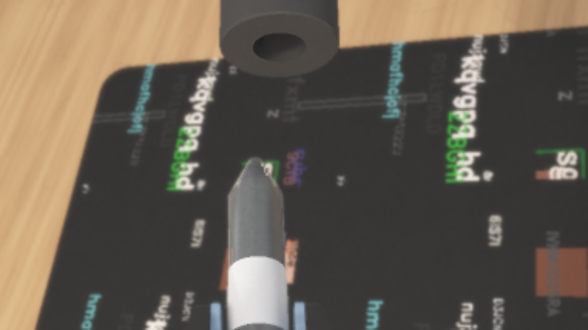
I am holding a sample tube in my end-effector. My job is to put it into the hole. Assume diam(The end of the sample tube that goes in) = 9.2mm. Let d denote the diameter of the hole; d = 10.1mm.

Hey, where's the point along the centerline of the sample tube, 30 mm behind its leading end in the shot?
(257, 306)
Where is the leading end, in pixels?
(255, 161)
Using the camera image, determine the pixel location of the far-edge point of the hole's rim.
(279, 61)
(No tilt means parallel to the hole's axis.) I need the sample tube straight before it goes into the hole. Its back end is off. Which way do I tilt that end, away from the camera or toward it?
Away from the camera.
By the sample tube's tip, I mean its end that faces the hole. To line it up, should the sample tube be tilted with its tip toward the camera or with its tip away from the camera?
Tilt it 17° with its tip toward the camera.
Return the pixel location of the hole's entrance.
(279, 47)
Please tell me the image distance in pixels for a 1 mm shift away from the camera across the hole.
2.9
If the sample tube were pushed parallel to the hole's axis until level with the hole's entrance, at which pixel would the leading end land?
(255, 43)
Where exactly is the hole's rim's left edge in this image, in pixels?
(252, 47)
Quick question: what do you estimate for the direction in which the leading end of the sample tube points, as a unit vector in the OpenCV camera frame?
[0.00, -0.77, 0.64]
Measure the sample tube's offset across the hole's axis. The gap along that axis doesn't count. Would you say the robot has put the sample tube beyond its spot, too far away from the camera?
No
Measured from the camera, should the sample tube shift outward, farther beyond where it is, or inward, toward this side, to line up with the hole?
Outward
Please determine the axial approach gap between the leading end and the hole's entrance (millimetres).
24.4 mm
